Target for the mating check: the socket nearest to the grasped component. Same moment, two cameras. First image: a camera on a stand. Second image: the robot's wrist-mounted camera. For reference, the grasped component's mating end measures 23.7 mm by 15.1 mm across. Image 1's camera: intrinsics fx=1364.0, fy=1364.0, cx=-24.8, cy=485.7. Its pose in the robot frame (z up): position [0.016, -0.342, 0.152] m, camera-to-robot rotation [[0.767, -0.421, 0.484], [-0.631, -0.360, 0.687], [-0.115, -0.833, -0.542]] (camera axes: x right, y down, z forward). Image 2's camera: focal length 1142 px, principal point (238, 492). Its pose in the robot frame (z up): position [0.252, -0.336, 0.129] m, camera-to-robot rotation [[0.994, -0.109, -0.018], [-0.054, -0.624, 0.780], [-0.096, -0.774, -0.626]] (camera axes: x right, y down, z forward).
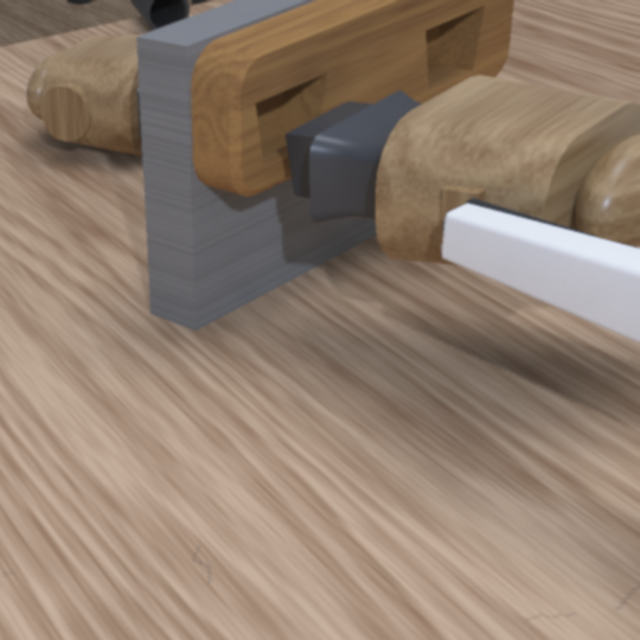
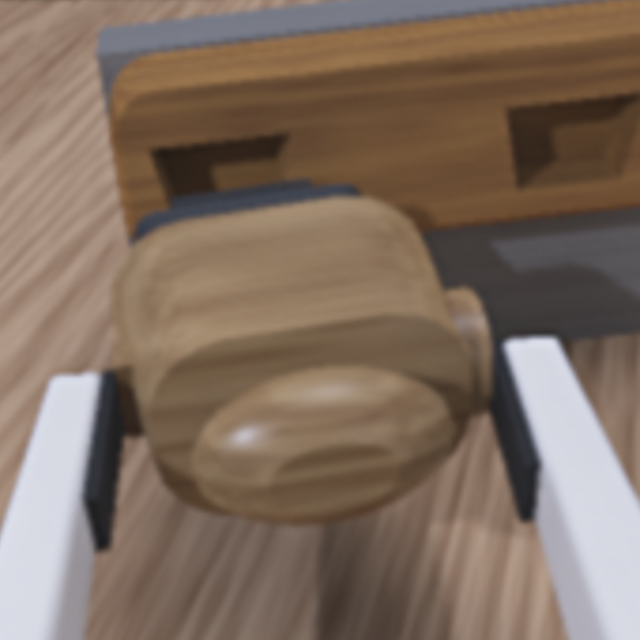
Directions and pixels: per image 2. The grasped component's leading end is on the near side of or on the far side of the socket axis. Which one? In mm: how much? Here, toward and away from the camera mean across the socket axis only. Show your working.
Image 2: leading end at (243, 227), socket at (223, 183)
Image 1: leading end at (315, 149), socket at (291, 122)
Let g be the gap along the axis, d the offset away from image 2's camera, and s the offset to the right in image 2
s ≈ 2.5 mm
In image 2 it looks 7.7 mm out along the axis: 0.4 g + 0.92 d - 0.01 s = 7.7
In image 1 it looks 6.7 mm out along the axis: 0.8 g + 0.25 d + 0.55 s = 6.7
Solving: g = 4.7 mm, d = 6.4 mm
Answer: 6.4 mm to the far side

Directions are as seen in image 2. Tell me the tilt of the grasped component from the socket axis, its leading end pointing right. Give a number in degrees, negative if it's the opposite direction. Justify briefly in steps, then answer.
Leading end at (243, 227)
50 mm back along its center line: (294, 369)
If it were straight, that would be at (264, 387)
The difference has a component of 32.0 px right
At about 7.25 px/mm, that's 32.0 / 7.25 = 4.4 mm
Its tail end leans asin(4.4 / 50) = 5° that way, so its leading end points left
Answer: -5

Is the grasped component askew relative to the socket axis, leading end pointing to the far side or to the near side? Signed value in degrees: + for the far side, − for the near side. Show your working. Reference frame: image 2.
If it were straight, the grasped component would be seen about 26° from end-on
It's seen about 24° from end-on
Its tail end leans 26 - 24 = 2° to the near side, so its leading end points to the far side
Answer: 2
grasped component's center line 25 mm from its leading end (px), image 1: (416, 163)
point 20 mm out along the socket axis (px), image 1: (365, 138)
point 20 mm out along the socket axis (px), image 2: (229, 235)
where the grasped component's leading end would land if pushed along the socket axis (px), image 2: (242, 216)
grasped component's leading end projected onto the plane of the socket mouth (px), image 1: (298, 146)
